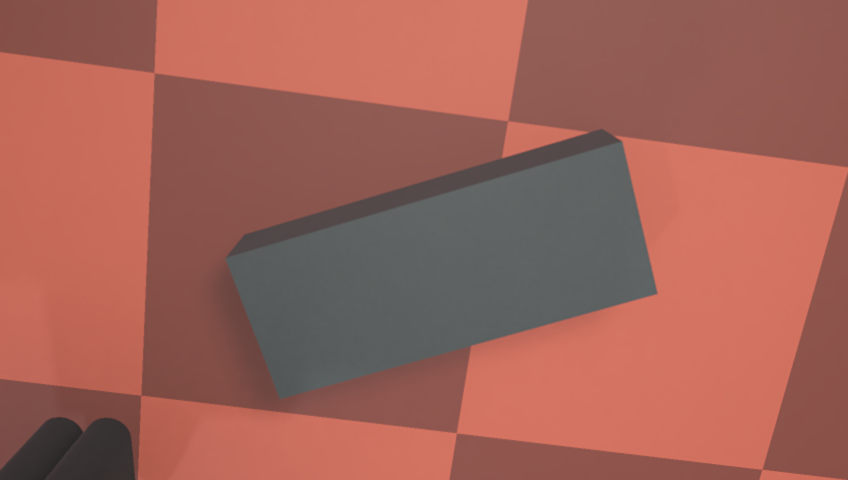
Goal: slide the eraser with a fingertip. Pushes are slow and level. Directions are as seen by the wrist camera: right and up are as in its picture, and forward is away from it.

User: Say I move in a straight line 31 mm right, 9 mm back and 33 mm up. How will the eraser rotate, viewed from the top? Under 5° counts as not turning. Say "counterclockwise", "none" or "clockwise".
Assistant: clockwise
